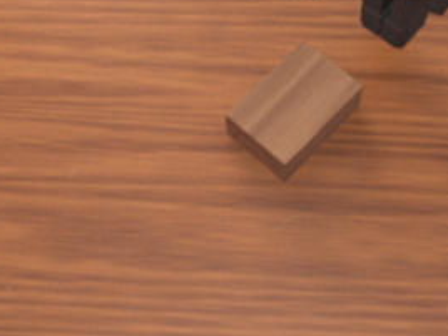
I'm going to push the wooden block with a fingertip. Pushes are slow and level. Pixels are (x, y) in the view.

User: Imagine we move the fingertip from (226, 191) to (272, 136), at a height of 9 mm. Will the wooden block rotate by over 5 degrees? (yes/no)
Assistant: no
